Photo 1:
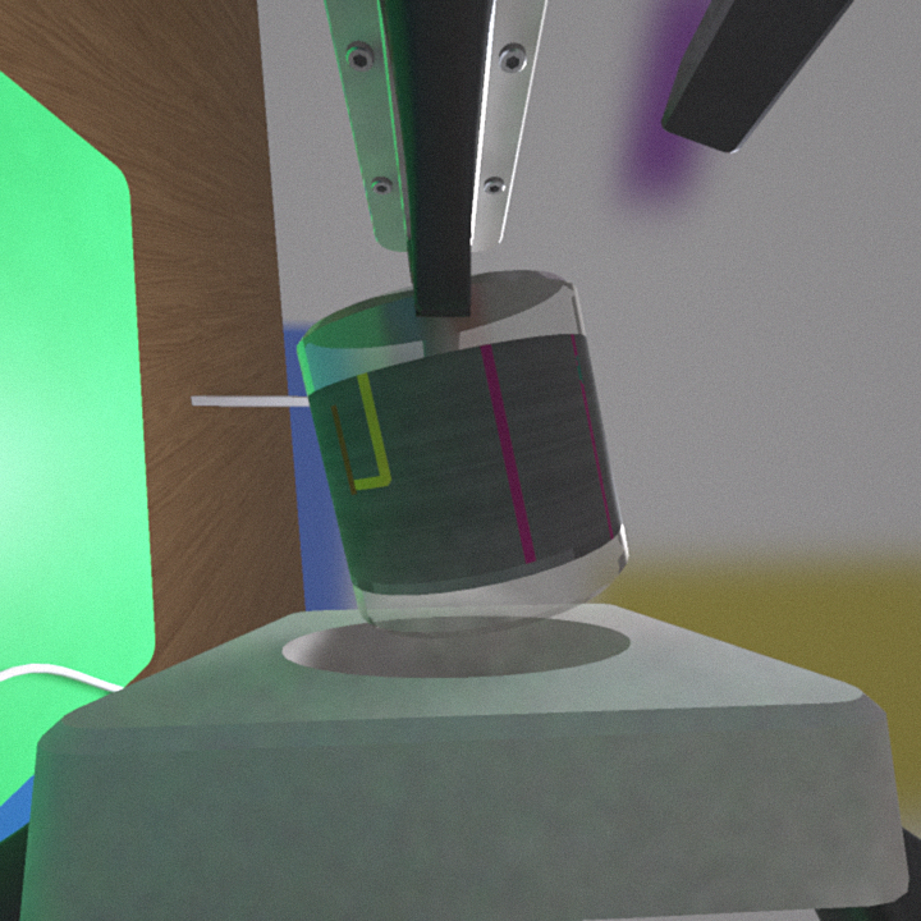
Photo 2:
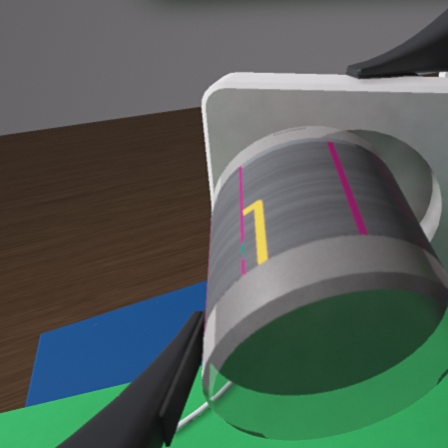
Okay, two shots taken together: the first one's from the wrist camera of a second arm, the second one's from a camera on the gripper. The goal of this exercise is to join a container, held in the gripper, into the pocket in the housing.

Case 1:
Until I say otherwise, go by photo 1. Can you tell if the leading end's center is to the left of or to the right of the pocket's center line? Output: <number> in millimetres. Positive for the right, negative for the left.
6.9
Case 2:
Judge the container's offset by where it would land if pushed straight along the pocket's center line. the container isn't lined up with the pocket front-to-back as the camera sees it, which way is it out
back, away from the camera
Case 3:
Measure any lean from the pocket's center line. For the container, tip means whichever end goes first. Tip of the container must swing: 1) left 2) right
1
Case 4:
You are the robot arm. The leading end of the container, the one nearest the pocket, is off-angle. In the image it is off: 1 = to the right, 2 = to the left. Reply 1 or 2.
1
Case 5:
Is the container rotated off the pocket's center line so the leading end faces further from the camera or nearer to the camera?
Further
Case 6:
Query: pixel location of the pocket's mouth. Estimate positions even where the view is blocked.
(457, 637)
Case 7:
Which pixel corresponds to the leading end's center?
(493, 582)
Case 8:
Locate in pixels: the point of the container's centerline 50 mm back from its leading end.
(440, 337)
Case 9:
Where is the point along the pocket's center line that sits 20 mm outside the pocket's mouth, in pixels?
(454, 519)
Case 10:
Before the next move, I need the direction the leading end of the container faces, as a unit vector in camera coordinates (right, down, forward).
[0.21, 0.97, 0.08]
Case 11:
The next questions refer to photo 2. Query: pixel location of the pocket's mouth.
(356, 210)
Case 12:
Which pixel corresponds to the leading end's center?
(305, 200)
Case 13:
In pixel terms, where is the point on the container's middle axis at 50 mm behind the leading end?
(341, 355)
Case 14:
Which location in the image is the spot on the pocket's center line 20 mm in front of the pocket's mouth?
(358, 245)
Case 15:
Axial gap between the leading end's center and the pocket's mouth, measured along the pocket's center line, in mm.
8.0 mm
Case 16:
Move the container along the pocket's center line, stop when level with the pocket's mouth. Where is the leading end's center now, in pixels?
(307, 188)
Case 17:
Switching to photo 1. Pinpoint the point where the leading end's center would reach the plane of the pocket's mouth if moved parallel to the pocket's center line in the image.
(494, 622)
